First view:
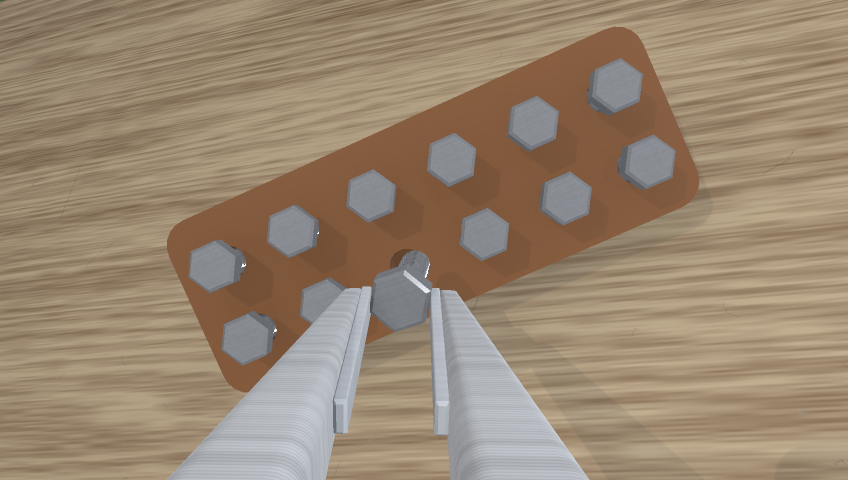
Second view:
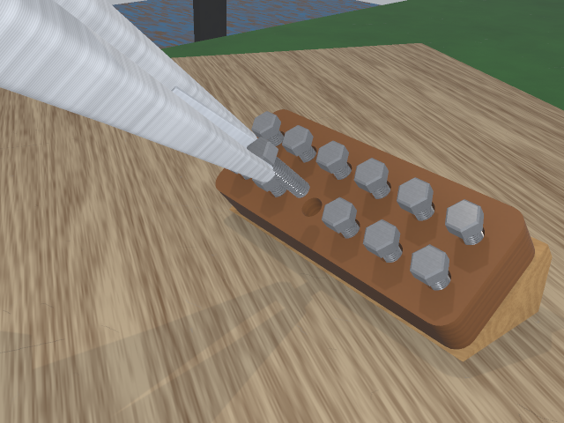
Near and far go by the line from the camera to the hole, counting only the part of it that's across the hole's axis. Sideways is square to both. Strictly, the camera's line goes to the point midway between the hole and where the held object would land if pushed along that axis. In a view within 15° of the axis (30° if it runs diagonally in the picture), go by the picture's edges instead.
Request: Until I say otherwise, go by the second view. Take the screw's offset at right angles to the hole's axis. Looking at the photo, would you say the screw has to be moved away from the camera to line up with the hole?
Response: Yes
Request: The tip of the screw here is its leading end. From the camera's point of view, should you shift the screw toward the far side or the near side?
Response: The far side
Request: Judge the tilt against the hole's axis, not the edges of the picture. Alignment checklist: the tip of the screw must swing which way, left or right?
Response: left
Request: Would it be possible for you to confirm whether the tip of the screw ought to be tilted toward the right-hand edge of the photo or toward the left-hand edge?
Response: It ought to be tilted toward the left-hand edge.
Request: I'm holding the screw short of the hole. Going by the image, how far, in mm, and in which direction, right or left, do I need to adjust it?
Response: 1 mm, left
